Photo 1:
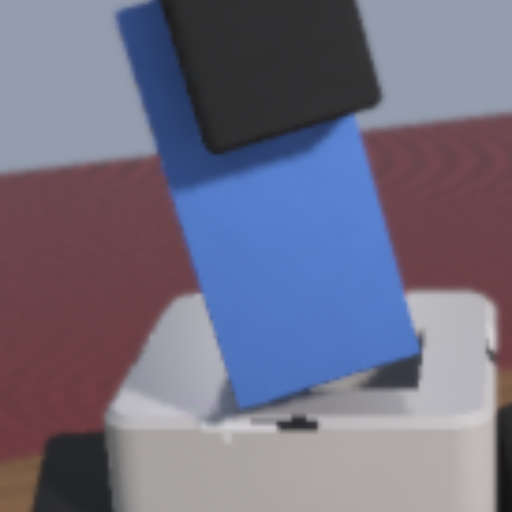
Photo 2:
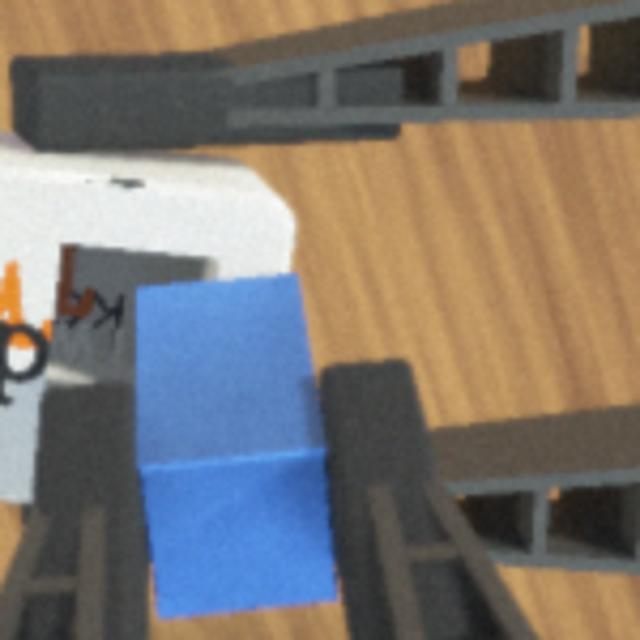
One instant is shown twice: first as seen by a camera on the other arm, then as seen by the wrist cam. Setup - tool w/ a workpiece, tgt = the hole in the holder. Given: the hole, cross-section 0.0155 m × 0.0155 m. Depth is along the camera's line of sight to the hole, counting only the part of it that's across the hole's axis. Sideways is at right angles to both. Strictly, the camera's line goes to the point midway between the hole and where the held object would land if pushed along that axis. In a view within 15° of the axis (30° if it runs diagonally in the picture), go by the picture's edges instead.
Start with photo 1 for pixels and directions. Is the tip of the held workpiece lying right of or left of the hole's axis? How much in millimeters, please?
Left, 2 mm

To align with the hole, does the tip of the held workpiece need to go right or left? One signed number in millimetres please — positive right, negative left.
2

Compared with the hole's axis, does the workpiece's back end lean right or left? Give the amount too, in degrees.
Left, 13.7°

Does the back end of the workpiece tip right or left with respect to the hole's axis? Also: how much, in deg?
Left, 13.7°

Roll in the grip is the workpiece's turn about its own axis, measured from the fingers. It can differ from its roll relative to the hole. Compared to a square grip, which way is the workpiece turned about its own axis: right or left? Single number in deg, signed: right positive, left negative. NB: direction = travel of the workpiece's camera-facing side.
1.2

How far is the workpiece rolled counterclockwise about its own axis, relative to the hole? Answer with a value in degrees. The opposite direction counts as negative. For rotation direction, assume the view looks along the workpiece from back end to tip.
14.2

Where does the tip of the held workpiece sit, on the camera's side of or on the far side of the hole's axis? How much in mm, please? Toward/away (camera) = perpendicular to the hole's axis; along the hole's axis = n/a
Camera's side, 9 mm

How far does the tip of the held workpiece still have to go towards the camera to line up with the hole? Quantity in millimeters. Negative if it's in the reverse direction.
-9

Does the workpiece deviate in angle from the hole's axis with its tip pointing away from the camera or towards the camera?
Towards
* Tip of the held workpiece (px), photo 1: (319, 363)
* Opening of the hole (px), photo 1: (336, 358)
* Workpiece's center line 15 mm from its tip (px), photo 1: (268, 192)
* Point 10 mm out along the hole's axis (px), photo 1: (332, 250)
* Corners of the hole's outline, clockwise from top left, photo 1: (262, 330), (425, 329), (418, 388), (239, 389)
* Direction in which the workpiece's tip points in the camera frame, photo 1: [0.27, 0.92, 0.27]
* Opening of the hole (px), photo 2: (132, 328)
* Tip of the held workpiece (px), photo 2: (224, 349)
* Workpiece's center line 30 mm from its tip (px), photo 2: (239, 522)
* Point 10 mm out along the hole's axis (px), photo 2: (143, 355)
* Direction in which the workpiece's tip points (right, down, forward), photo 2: [-0.08, -0.51, 0.86]
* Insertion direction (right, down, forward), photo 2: [-0.19, -0.29, 0.94]
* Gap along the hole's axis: 3 mm
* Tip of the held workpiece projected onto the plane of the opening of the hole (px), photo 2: (220, 341)
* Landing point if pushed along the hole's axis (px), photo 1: (320, 393)

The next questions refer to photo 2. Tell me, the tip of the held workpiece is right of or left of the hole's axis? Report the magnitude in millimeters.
Right, 7 mm

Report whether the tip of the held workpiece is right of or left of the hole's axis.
Right
